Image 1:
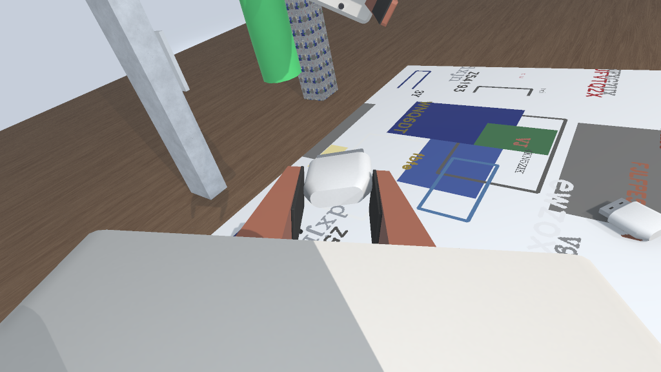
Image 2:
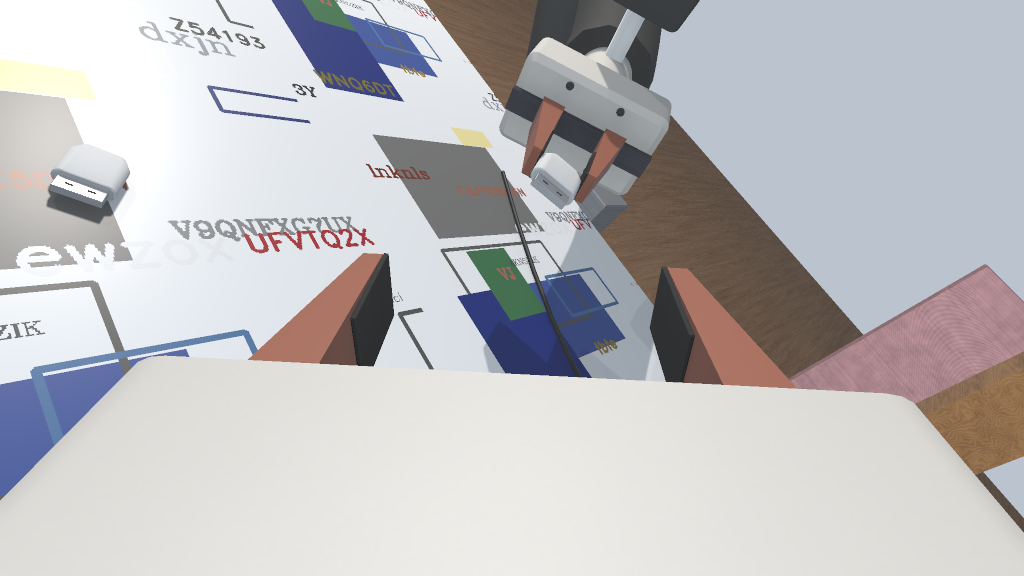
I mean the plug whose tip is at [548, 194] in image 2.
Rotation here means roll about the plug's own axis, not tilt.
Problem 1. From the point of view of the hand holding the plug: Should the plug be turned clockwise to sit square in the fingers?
Yes
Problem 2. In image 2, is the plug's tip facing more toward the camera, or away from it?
Toward
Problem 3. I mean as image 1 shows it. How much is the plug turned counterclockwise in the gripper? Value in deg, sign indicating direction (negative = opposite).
13
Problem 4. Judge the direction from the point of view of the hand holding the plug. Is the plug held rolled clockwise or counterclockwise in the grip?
Counterclockwise
